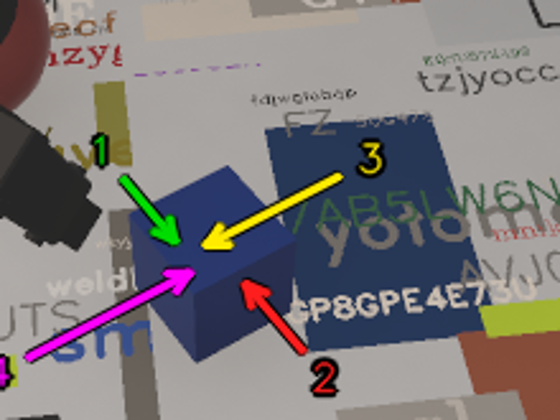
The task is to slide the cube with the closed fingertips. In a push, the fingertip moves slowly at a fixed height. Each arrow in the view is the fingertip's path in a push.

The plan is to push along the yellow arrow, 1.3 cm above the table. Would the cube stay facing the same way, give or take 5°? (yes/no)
no
